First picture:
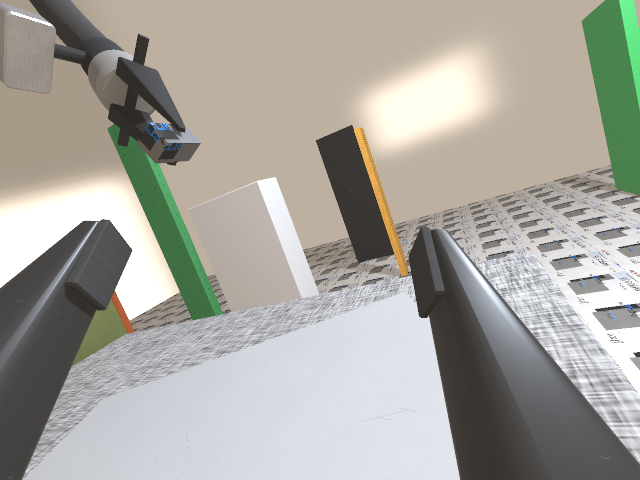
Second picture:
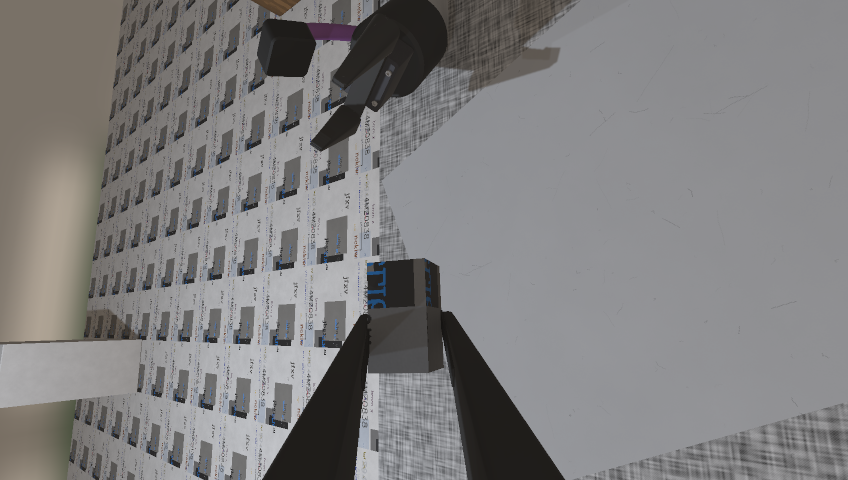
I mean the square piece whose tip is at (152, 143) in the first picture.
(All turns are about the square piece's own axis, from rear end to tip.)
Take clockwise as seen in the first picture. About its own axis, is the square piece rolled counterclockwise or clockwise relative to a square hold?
clockwise
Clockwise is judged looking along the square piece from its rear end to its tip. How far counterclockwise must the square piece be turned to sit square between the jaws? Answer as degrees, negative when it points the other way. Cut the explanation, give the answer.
-18
